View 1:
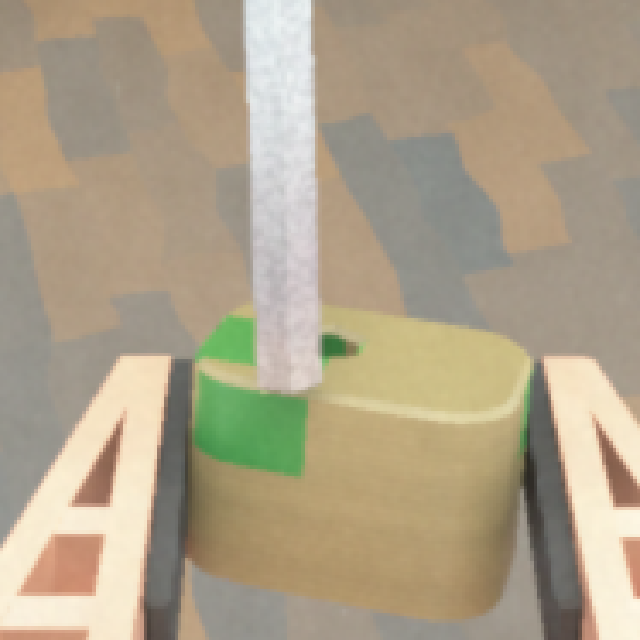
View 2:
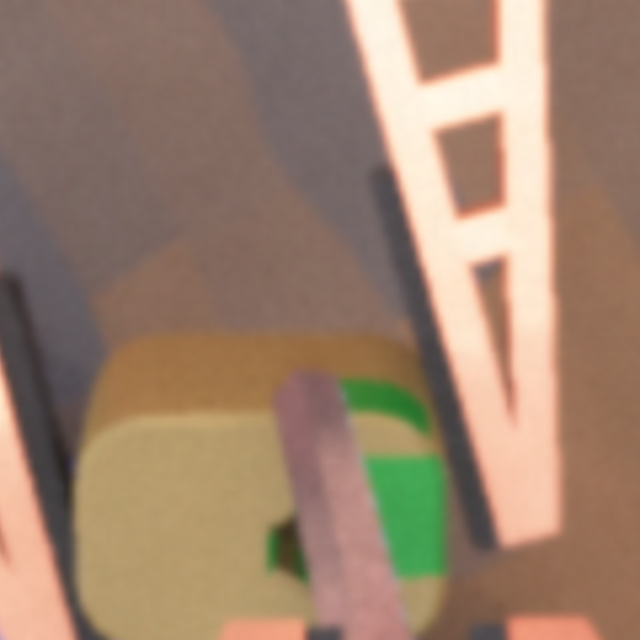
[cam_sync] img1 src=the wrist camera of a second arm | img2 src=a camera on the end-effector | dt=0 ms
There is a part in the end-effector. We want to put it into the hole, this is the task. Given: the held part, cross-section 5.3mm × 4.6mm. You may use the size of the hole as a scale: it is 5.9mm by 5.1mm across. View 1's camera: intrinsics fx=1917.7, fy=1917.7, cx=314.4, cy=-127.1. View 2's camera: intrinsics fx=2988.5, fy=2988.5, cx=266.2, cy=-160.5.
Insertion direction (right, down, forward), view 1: [-0.07, 0.99, 0.16]
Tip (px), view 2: (309, 401)
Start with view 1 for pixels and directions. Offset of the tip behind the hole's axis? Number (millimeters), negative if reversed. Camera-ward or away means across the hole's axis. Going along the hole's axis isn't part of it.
-10.8
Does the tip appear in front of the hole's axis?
Yes
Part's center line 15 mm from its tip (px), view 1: (282, 181)
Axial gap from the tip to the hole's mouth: 1.2 mm
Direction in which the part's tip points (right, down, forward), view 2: [-0.08, -0.18, 0.98]
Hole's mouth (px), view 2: (313, 550)
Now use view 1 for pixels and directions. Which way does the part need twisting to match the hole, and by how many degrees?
Clockwise, 19°
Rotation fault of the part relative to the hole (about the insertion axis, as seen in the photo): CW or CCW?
CCW
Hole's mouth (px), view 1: (324, 340)
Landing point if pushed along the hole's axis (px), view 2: (309, 395)
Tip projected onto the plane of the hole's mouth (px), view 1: (287, 397)
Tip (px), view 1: (288, 382)
